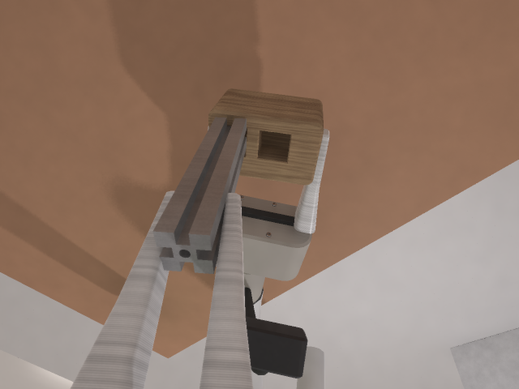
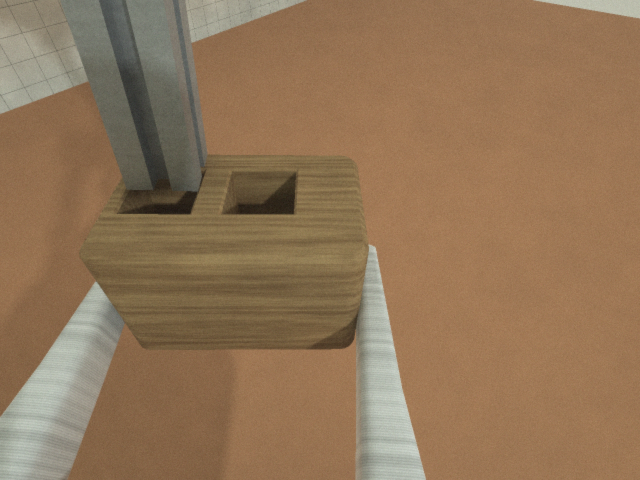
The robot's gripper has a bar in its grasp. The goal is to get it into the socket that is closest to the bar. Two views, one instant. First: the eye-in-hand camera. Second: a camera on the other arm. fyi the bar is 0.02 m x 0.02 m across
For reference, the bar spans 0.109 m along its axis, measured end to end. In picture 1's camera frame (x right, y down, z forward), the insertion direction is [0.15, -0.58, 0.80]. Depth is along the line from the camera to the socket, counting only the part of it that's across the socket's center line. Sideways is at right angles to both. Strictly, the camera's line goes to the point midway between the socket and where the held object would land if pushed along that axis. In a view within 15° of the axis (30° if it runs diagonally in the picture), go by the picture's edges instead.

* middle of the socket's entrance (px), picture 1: [230, 141]
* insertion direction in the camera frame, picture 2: [-0.02, 0.69, 0.72]
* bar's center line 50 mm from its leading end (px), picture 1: [216, 171]
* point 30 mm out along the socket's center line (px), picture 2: [126, 91]
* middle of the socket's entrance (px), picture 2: [162, 189]
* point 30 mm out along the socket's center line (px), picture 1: [219, 163]
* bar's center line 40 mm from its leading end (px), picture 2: [136, 28]

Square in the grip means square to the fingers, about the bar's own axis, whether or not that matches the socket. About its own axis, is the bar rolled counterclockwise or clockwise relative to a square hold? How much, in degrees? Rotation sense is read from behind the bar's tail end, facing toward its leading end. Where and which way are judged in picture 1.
0°
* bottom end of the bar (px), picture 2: [170, 170]
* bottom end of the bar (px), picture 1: [231, 132]
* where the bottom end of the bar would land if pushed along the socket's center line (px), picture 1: [231, 131]
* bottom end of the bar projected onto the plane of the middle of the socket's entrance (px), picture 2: [171, 175]

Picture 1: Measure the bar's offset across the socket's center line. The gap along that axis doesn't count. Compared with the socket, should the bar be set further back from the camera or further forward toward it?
Further back

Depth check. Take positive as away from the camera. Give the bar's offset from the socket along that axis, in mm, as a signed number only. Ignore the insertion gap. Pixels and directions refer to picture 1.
-6.8
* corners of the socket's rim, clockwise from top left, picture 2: [139, 168], [204, 169], [189, 212], [115, 212]

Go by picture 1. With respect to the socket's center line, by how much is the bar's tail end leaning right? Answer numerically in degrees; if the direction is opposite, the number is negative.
3
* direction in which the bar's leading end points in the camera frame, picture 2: [-0.09, 0.70, 0.71]

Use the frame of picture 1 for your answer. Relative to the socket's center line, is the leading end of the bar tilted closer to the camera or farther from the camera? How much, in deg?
farther, 3°
